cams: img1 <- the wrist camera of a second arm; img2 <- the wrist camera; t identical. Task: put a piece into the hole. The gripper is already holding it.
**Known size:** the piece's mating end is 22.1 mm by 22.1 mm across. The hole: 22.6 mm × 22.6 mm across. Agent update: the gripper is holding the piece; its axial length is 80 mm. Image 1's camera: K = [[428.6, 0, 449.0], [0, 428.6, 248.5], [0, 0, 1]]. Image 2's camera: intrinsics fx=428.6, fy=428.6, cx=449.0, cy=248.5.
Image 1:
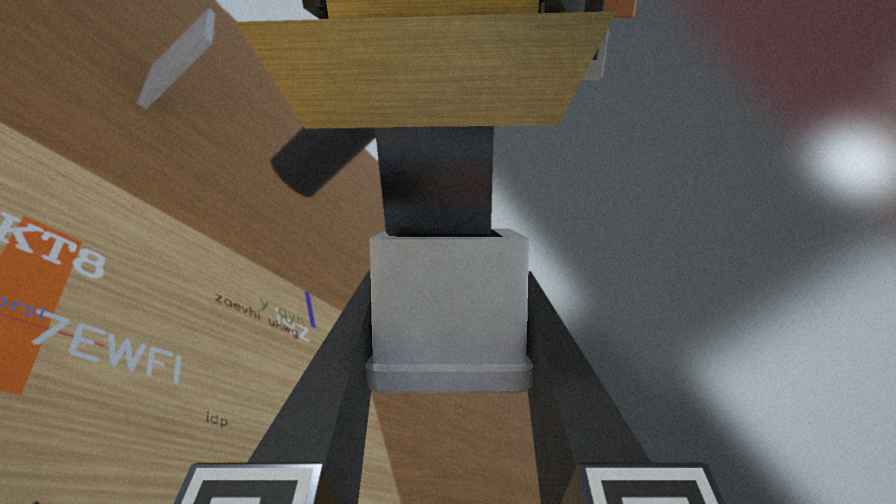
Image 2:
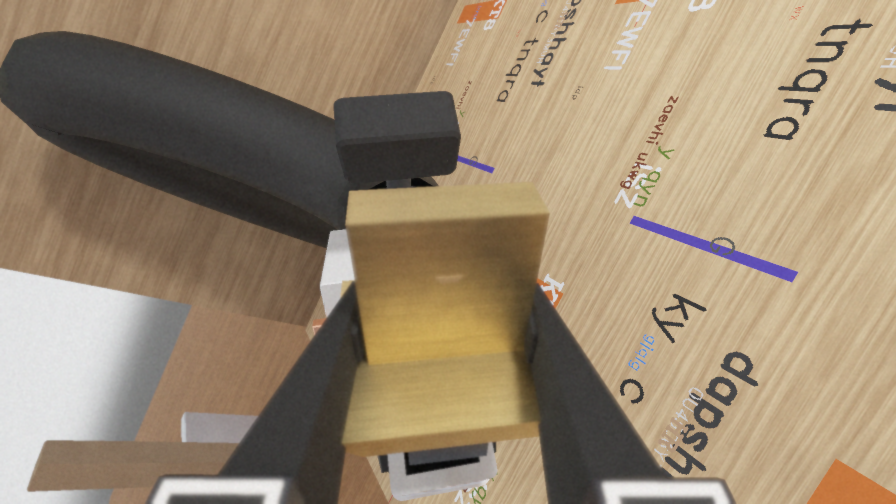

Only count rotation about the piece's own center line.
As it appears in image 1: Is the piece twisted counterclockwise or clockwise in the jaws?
Counterclockwise

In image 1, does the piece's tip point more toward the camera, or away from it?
Away
